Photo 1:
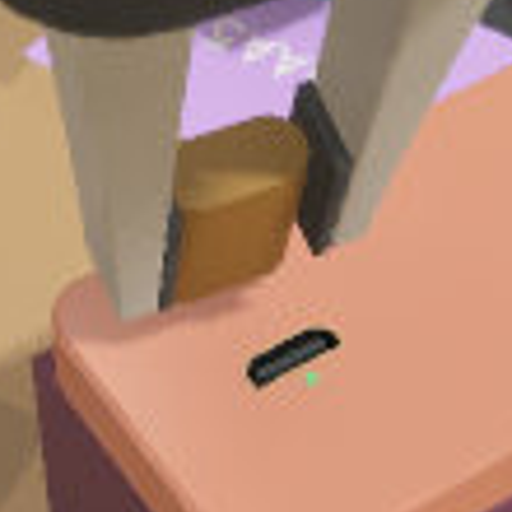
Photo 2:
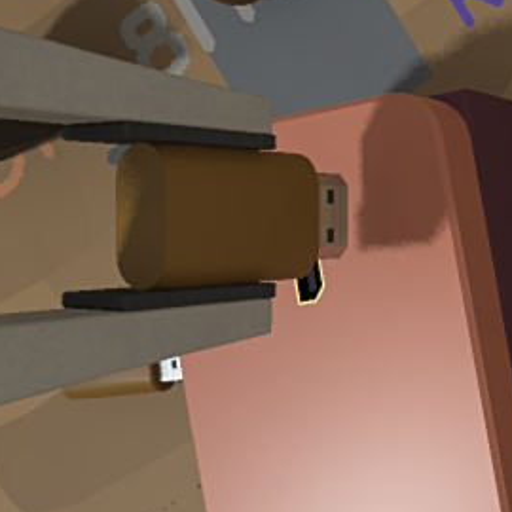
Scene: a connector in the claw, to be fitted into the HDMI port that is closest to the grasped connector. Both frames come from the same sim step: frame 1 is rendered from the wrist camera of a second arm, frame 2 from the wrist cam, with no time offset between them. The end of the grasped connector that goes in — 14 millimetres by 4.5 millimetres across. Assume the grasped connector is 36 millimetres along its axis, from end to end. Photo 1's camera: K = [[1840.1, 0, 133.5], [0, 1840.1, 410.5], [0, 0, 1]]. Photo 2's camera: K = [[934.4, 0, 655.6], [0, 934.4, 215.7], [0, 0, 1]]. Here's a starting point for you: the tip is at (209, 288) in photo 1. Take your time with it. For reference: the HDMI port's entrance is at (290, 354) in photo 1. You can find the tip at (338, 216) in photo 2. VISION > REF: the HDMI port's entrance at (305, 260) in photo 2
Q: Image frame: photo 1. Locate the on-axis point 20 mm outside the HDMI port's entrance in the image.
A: (297, 263)
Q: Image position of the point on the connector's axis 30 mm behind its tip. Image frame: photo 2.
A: (179, 216)
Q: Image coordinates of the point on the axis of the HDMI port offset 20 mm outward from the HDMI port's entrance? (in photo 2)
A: (233, 270)
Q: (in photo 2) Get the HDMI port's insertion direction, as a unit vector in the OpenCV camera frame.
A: [0.19, -0.03, 0.98]
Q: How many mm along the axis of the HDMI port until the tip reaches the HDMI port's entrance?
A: 6.7 mm
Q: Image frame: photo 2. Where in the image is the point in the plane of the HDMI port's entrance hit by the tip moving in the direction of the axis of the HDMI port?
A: (359, 214)
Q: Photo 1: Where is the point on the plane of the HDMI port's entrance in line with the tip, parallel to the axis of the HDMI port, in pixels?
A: (209, 318)
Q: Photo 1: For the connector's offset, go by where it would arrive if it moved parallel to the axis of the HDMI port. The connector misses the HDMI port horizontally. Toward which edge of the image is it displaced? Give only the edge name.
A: left
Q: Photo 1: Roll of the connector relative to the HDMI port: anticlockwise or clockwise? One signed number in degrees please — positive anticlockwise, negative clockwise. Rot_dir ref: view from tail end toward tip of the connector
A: -10
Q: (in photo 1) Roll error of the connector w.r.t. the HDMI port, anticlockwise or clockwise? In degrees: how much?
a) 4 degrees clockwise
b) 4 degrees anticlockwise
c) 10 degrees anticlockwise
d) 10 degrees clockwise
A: d
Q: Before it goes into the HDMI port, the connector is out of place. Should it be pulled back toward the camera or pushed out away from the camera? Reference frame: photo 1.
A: Pulled back
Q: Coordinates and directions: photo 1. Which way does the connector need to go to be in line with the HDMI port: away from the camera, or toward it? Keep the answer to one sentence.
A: It needs to go toward the camera.
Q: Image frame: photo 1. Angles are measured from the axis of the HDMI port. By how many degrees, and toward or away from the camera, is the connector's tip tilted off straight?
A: 13 degrees, away from the camera.
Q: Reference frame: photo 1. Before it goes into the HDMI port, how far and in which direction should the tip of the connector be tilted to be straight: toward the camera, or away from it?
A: 13° toward the camera
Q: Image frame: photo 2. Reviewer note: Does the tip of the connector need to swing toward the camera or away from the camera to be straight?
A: The tip needs to swing 14° away from the camera.
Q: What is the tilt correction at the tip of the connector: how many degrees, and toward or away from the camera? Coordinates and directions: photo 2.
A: 14° away from the camera
